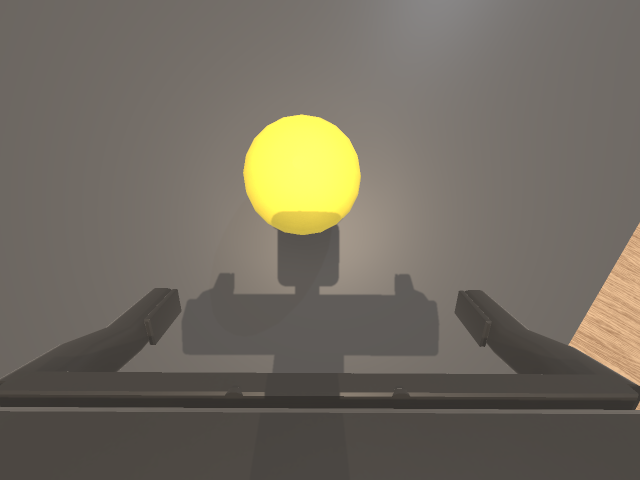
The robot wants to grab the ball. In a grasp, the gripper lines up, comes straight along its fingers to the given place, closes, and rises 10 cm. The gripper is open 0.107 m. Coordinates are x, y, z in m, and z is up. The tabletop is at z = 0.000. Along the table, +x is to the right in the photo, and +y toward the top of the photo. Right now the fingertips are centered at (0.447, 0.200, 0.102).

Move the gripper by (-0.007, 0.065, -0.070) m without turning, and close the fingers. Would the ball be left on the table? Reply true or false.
false

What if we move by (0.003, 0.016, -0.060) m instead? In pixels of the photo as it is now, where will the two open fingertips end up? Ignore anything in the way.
(233, 251) and (412, 252)

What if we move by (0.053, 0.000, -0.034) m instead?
(317, 285) and (527, 286)
